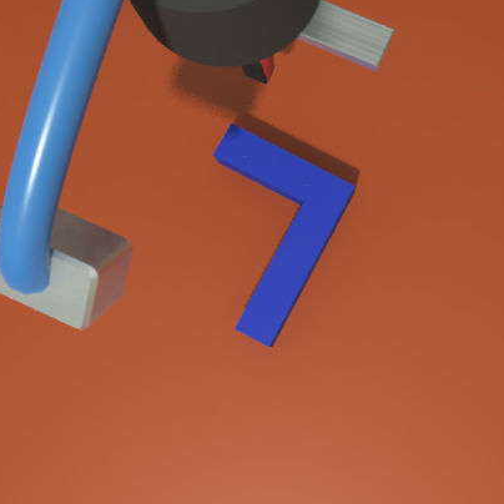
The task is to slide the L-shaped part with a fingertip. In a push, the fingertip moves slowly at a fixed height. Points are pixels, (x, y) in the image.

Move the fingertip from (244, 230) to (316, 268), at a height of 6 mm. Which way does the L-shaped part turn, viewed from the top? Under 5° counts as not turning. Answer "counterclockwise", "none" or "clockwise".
counterclockwise
